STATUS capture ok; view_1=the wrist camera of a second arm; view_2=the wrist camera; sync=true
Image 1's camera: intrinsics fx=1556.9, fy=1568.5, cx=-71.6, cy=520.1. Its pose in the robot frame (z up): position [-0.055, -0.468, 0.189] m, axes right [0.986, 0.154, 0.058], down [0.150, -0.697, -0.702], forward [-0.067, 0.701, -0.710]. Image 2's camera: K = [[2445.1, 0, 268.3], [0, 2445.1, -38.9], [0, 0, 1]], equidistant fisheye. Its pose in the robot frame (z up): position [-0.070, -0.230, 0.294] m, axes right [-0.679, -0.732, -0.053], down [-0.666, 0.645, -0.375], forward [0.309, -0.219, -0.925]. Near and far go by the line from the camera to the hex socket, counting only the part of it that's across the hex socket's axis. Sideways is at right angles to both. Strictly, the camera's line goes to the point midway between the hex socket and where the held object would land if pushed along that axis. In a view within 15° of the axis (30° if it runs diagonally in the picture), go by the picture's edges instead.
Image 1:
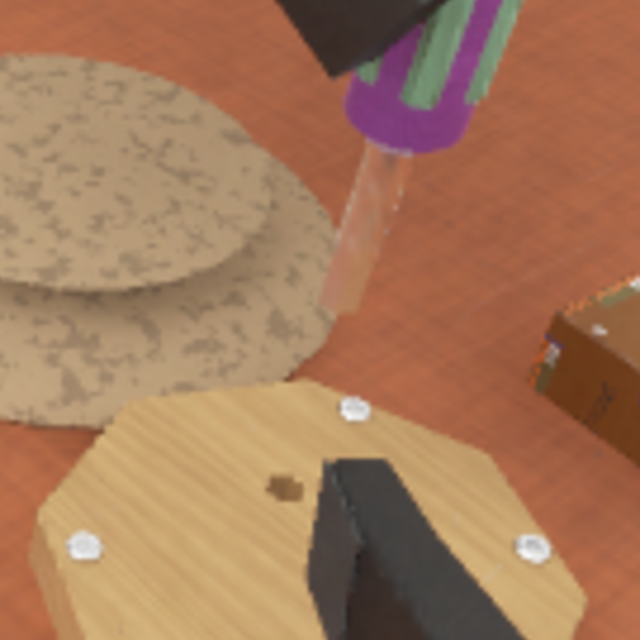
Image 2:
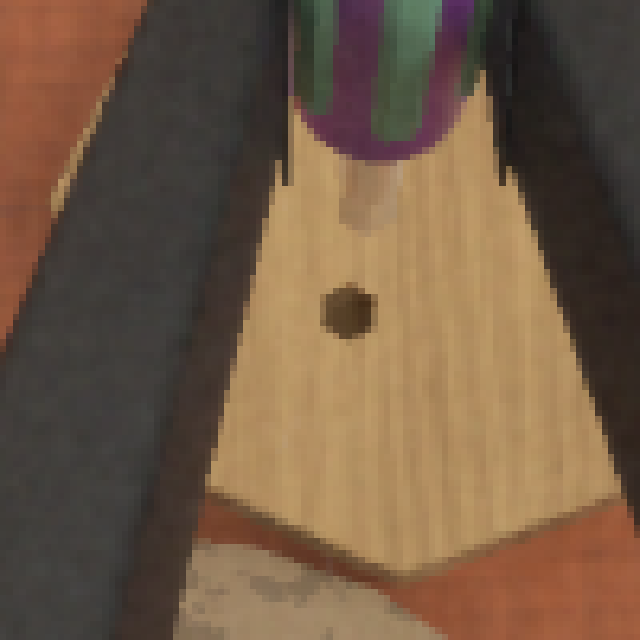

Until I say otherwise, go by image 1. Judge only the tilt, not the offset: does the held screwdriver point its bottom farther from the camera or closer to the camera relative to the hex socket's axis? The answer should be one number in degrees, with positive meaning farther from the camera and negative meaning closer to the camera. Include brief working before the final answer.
If it were straight, the held screwdriver would be seen about 55° from end-on
It's seen about 50° from end-on
Its rear end leans 55 - 50 = 5° closer to the camera, so its bottom points farther from the camera
=> 5
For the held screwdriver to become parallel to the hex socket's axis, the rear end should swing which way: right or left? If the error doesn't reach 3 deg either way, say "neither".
neither
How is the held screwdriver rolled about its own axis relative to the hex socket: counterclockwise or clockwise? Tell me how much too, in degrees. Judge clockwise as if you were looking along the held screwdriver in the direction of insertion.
Unclear from this view: probably between 13 deg clockwise and 15 deg counterclockwise. A closer look or another angle would help.
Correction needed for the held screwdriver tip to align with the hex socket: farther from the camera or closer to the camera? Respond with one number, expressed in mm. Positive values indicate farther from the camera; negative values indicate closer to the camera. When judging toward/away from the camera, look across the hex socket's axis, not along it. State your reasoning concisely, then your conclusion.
Image 1: bottom at (338, 302), hex socket at (285, 487)
Image 2: bottom at (366, 207), hex socket at (347, 312)
Let g be the gap along the axis, d the offset away from image 1's camera, and s the offset to the right in image 1
s ≈ -0.5 mm
In image 1 it looks 28.1 mm out along the axis: 0.75 g + 0.66 d = 28.1
In image 2 it looks 2.9 mm across the axis (right is positive): -0.89 d - 0.45 s = 2.9
Solving: g = 40.1 mm, d = -3.0 mm
=> 3.0
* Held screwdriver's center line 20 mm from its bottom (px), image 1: (376, 193)
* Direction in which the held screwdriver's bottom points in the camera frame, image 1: [-0.06, 0.63, 0.77]
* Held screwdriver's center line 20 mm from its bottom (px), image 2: (374, 134)
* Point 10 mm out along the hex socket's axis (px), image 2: (346, 291)
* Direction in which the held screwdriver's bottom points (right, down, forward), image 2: [0.00, 0.44, 0.90]
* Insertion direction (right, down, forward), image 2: [0.05, 0.38, 0.93]
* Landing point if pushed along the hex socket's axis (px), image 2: (371, 302)
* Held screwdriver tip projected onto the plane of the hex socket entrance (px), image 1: (278, 498)
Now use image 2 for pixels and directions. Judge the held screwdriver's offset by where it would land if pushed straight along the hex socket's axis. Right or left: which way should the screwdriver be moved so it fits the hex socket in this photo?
left
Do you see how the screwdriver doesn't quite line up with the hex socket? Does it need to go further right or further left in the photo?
It needs to go further left.
